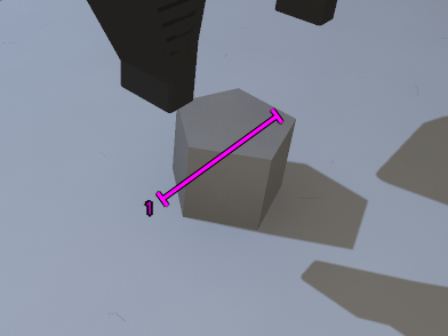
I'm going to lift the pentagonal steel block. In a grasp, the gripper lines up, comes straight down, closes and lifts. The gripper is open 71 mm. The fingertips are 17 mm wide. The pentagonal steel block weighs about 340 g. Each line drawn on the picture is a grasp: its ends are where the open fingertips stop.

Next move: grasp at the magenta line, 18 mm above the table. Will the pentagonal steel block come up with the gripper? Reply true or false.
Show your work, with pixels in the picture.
Open fingertips: [162, 199] and [276, 116]
Way in: clear.
The fingers overlap it by 15 mm from their tips.
Width at the pads: 42 mm
Once gripped, the pads press on it head-on.
Weight: about 340 g
Center of mass: [228, 156], 2 mm horizontally from the middle of where it's gripped
The pads can hold that.
Answer: true
